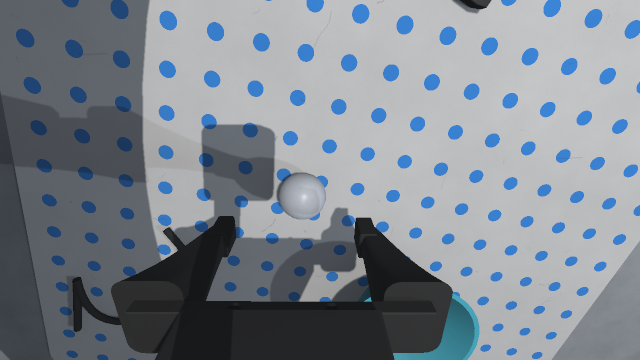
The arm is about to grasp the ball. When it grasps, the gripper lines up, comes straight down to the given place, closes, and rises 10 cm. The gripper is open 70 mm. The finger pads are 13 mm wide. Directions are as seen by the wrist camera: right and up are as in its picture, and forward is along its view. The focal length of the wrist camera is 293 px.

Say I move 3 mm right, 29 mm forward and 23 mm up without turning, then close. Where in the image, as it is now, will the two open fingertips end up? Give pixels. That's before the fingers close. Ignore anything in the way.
(252, 186) and (353, 188)

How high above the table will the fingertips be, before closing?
13 mm

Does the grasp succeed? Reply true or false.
true

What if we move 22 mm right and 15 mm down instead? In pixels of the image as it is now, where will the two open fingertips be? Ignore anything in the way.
(272, 253) and (391, 253)

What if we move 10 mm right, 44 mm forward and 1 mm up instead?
(266, 216) and (360, 217)

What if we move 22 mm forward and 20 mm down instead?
(245, 252) and (350, 253)
